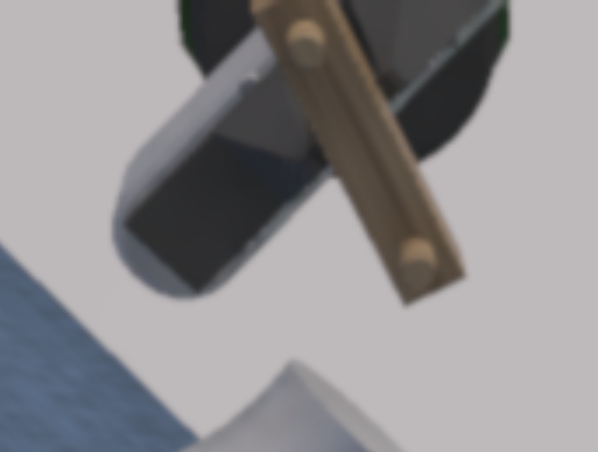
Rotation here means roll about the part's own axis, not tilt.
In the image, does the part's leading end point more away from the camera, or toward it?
toward
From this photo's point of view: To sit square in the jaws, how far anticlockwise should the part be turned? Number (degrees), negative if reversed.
19
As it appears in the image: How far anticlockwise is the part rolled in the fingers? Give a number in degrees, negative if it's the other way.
-19
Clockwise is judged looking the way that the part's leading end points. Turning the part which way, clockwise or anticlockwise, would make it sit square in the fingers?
clockwise
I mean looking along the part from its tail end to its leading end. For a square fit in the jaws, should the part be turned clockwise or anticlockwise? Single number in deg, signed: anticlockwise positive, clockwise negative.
-19
